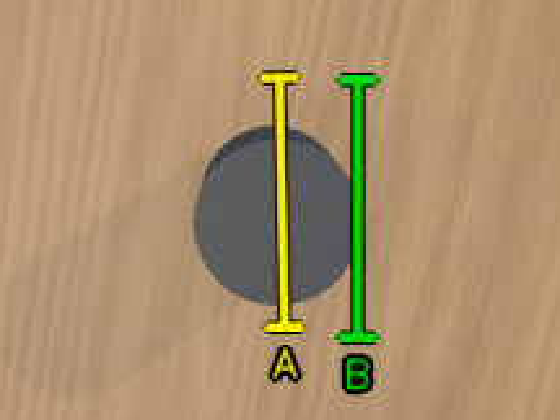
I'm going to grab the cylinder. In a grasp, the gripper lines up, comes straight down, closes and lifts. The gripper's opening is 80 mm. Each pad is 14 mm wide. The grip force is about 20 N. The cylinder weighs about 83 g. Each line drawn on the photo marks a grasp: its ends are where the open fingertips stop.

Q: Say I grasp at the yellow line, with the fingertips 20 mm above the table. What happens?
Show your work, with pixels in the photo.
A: Open fingertips: (279, 77) and (284, 327)
Way in: clear.
The fingers overlap it by 29 mm from their tips.
Width at the pads: 48 mm
Once gripped, the pads press on it head-on.
Weight: about 83 g
Center of mass: (275, 210), 2 mm horizontally from the middle of where it's gripped
The pads can hold that.
Answer: It's held firmly, and lifts cleanly.
